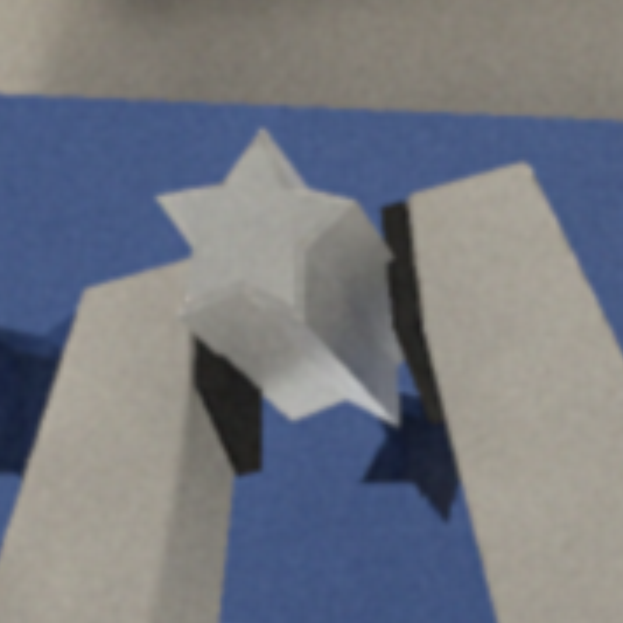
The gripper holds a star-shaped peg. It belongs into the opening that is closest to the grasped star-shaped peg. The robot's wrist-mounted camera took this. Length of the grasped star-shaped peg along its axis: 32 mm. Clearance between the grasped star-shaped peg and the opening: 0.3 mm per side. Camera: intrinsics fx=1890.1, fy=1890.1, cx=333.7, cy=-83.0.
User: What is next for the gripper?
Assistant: Turn the star-shaped peg 20 degrees clockwise, as seen from its top. Then guide it straight in.
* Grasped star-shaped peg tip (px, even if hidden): (353, 350)
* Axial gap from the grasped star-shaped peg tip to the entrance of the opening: 33.0 mm
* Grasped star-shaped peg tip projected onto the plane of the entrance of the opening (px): (430, 438)
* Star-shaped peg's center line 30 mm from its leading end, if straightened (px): (254, 236)
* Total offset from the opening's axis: 0.1 mm
